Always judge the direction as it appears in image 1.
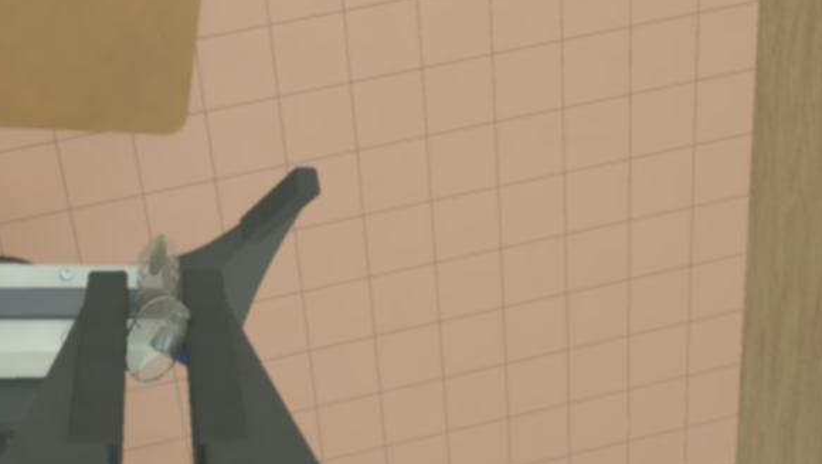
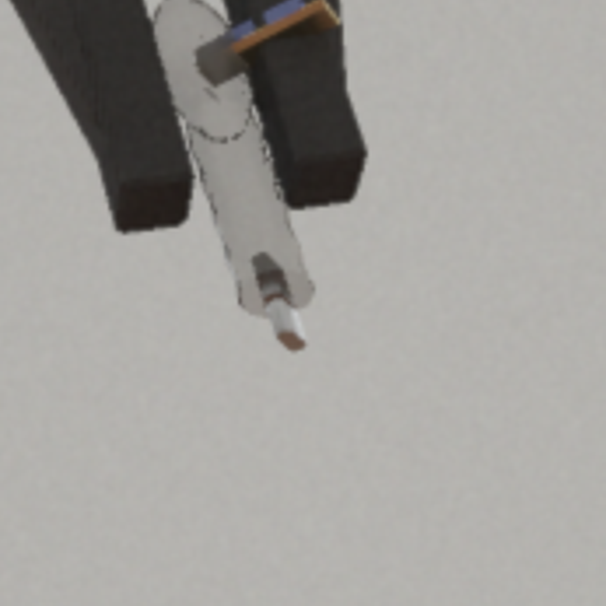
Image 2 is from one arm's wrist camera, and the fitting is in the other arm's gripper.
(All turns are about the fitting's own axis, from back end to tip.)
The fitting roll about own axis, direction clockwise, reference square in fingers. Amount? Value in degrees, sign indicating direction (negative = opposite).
32
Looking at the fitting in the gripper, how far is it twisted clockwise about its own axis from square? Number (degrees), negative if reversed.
32
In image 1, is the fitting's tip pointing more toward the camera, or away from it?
Away
